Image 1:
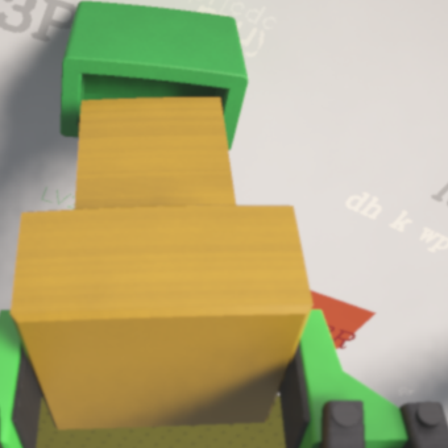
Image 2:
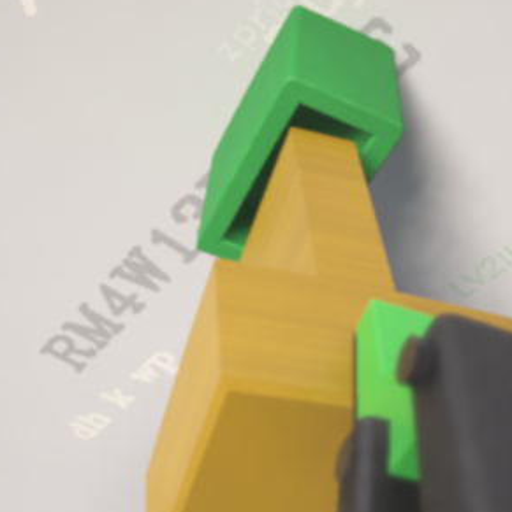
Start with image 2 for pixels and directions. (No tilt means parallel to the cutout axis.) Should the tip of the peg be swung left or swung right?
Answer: It should be swung right.

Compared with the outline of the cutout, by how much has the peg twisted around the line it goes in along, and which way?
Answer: Anticlockwise, 7.2°.
